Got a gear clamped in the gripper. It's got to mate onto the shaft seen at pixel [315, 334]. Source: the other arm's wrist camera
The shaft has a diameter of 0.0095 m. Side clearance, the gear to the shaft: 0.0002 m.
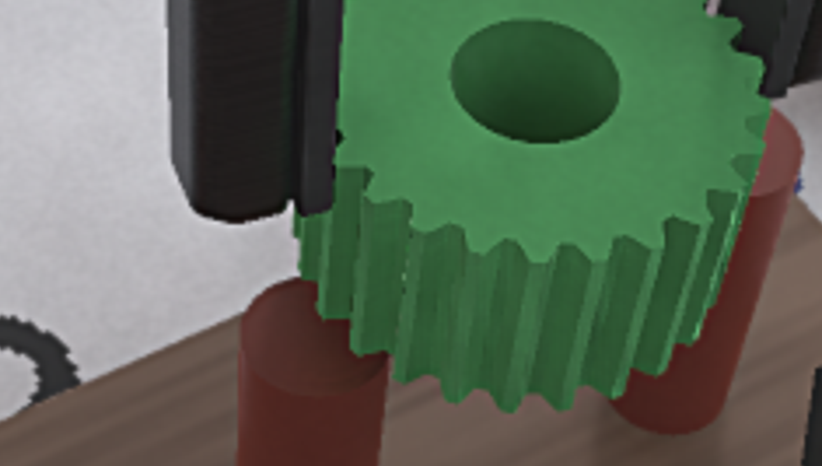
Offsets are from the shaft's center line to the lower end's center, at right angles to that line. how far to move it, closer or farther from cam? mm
closer, 9 mm
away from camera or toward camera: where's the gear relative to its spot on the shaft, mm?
away from camera, 9 mm
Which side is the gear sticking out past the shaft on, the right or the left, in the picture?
right
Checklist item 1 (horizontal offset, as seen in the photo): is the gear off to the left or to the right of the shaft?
Right
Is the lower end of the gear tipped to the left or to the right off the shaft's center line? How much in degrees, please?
left, 1°
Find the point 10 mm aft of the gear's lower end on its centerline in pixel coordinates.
[525, 130]
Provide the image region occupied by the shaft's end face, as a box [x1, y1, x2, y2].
[239, 275, 392, 396]
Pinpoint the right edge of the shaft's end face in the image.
[391, 343]
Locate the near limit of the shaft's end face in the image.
[306, 396]
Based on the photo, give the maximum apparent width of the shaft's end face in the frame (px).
153 px
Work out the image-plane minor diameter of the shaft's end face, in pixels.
121 px
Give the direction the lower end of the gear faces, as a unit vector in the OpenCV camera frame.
[-0.02, 0.62, 0.79]
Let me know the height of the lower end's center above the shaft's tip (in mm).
2 mm
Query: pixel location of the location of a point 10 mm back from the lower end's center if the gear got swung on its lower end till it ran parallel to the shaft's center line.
[524, 127]
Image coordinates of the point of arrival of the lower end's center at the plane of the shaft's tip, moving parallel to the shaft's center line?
[503, 250]
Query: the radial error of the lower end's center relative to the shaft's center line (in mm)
14 mm
